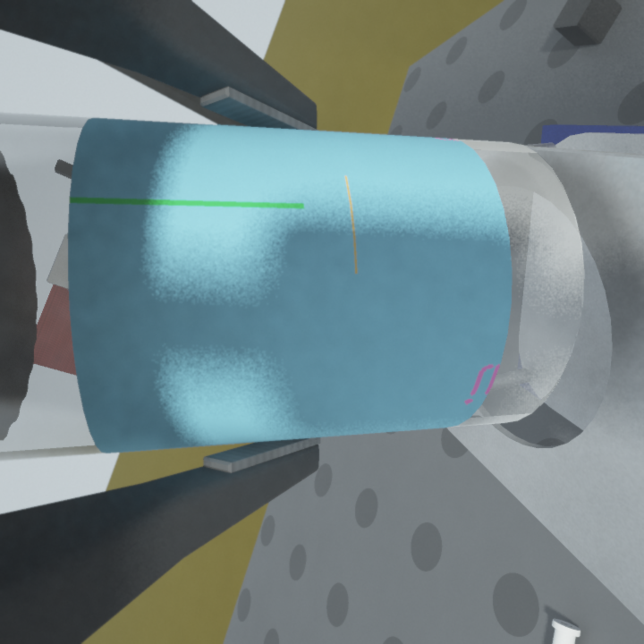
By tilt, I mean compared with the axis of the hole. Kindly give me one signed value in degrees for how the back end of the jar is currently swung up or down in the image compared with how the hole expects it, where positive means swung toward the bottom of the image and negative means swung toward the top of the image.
-8°
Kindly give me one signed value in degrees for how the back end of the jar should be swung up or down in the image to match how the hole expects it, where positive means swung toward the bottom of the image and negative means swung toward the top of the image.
+8°
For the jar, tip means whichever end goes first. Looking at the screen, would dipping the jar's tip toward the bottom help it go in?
No
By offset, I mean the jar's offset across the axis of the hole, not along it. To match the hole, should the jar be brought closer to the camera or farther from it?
Farther
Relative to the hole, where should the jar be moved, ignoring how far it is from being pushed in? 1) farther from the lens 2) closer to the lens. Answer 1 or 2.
1
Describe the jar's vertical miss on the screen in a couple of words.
Too far up
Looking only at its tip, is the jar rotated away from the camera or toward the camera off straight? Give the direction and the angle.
Toward the camera, 3°
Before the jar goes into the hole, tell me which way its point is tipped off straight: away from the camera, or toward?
Toward
